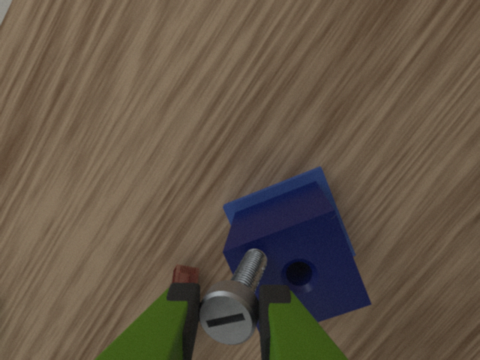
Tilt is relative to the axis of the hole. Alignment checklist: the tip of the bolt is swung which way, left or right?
right
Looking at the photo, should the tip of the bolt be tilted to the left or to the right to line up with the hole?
To the left.
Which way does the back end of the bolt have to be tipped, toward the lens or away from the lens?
Toward the lens
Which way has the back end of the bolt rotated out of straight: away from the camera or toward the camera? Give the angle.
Away from the camera, 2°
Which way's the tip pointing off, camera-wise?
Toward the camera.
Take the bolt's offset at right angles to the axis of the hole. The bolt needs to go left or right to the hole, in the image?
Right
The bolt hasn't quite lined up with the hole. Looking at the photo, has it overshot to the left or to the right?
It has overshot to the left.
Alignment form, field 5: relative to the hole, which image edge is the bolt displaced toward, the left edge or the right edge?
Left edge
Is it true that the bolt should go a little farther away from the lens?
Yes
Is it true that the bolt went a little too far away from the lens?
No
